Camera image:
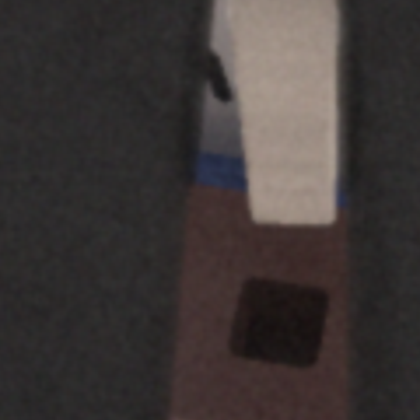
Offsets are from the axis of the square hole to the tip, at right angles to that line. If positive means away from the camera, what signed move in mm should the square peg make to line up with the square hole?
-10 mm

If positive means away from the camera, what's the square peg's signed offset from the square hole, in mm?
+10 mm

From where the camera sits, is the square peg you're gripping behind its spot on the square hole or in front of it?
Behind

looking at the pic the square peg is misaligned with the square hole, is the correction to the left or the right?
to the left

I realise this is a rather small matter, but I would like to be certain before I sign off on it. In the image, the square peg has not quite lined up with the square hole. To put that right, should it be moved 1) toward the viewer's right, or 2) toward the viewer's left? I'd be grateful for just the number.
2

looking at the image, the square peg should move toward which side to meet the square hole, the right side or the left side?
the left side

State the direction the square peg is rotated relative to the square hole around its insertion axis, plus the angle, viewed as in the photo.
counterclockwise, 9°

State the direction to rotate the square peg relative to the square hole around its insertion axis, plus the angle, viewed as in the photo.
clockwise, 9°

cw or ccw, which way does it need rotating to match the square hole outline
cw
